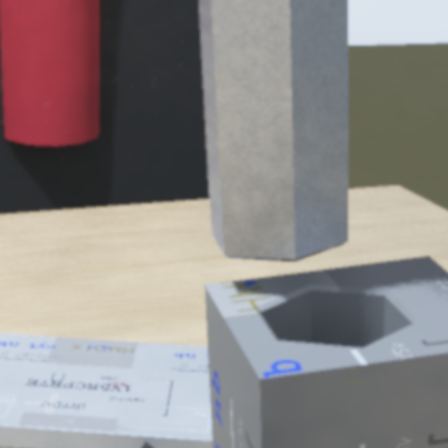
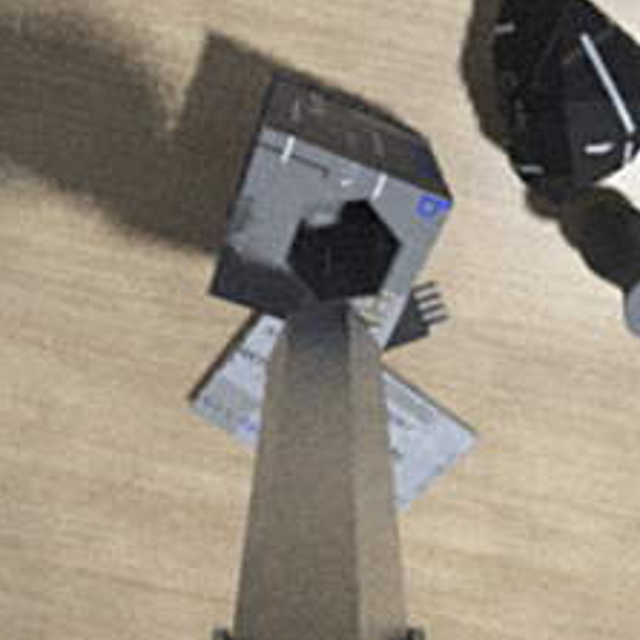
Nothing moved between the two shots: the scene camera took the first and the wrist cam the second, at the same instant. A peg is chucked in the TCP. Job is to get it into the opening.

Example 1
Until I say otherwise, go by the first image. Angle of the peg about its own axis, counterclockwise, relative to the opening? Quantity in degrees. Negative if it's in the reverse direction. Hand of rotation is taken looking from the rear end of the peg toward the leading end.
-3
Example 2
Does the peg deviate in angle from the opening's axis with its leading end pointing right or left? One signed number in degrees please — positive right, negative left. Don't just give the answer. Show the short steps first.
Leading end at [278, 242]
50 mm back along its center line: [272, 34]
If it were straight, that would be at [275, 35]
The difference has a component of 2.6 px left
At about 4.37 px/mm, that's 2.6 / 4.37 = 0.6 mm
Its rear end leans asin(0.6 / 50) = 1° that way, so its leading end points right
Answer: 1
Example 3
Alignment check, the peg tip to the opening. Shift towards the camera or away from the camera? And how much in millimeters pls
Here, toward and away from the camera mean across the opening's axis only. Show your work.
The first image: leading end at [278, 242], opening at [334, 314]
The second image: leading end at [324, 349], opening at [342, 253]
Let g be the gap along the axis, d the offset away from the first image's camera, and s the offset to the right in the first image
s ≈ -13.4 mm
In the first image it looks 18.1 mm out along the axis: 0.92 g + 0.4 d + 0.01 s = 18.1
In the second image it looks -7.1 mm across the axis (right is positive): -0.66 d - 0.75 s = -7.1
Solving: g = 8.5 mm, d = 26.0 mm
Answer: towards, 26.0 mm
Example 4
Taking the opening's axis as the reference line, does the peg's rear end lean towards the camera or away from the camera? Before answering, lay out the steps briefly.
If it were straight, the peg would be seen about 70° from end-on
It's seen about 72° from end-on
Its rear end leans 72 - 70 = 2° away from the camera, so its leading end points towards the camera
Answer: away
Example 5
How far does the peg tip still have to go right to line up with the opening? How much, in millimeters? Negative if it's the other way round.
13.4
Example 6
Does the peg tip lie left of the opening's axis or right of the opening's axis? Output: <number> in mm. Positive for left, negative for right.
13.4
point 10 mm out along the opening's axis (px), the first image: [334, 274]
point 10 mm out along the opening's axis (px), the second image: [343, 266]
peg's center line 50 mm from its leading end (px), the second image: [322, 446]
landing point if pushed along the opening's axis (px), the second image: [324, 336]
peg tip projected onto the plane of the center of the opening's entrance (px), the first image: [278, 274]
